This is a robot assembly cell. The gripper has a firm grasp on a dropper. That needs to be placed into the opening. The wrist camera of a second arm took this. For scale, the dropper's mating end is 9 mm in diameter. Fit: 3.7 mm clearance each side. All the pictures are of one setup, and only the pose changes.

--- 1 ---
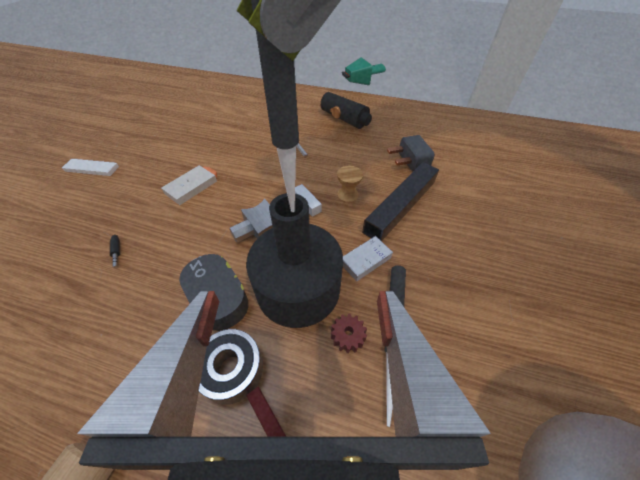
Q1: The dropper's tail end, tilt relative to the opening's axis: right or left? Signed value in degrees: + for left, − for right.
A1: 0
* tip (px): (292, 210)
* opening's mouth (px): (289, 206)

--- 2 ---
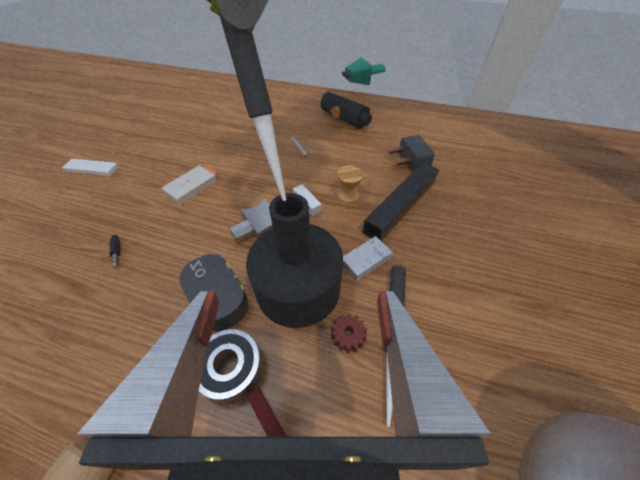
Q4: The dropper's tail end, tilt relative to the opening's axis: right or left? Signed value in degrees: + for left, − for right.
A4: 8
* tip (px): (284, 200)
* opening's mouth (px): (289, 206)

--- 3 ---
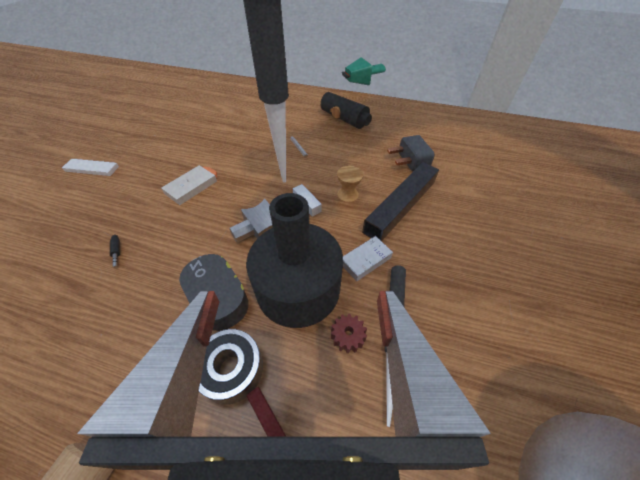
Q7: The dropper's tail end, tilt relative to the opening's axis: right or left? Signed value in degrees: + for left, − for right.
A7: 0
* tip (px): (284, 181)
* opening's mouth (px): (289, 206)

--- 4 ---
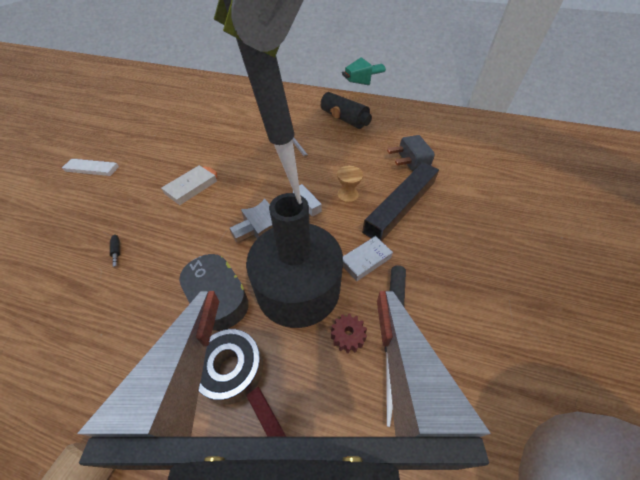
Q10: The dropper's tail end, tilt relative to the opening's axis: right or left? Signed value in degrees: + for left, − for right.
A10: 8
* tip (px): (299, 202)
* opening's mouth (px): (289, 206)

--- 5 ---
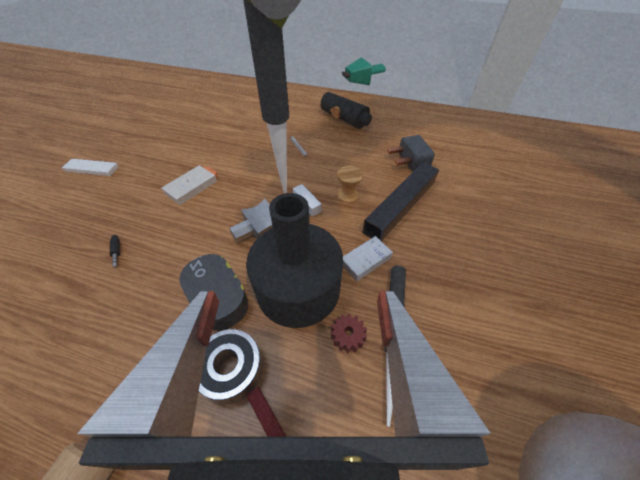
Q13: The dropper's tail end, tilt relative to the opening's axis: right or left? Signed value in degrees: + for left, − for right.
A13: 0
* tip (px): (285, 192)
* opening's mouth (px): (289, 206)

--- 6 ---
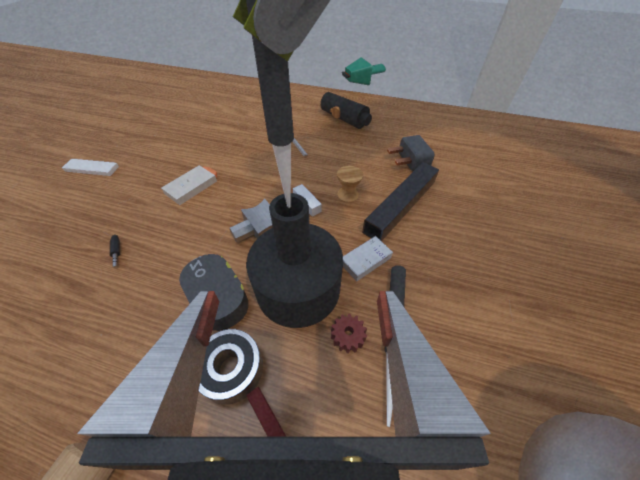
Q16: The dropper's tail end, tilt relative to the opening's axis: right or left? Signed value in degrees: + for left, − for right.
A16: 0
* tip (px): (288, 206)
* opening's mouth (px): (289, 206)

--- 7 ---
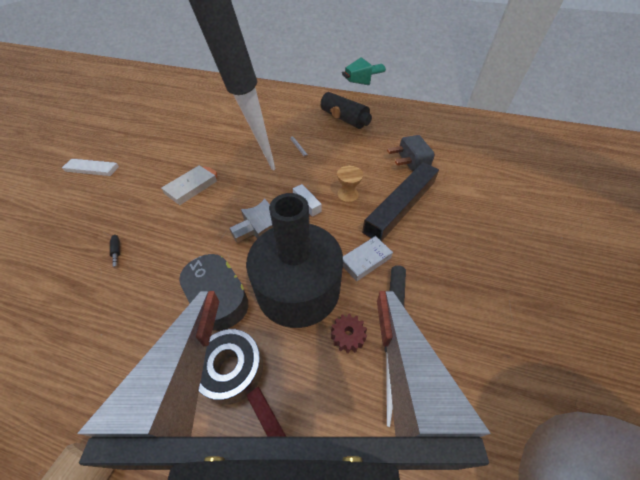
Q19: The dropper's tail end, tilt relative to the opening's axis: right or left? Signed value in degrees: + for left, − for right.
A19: 9
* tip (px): (273, 168)
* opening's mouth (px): (289, 206)

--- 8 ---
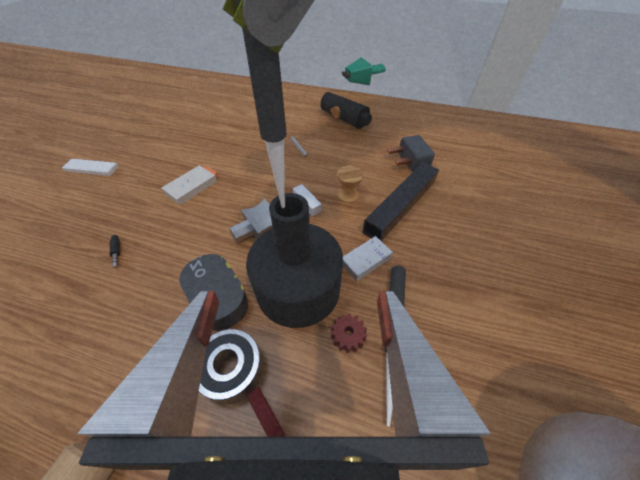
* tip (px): (283, 206)
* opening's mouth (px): (289, 206)
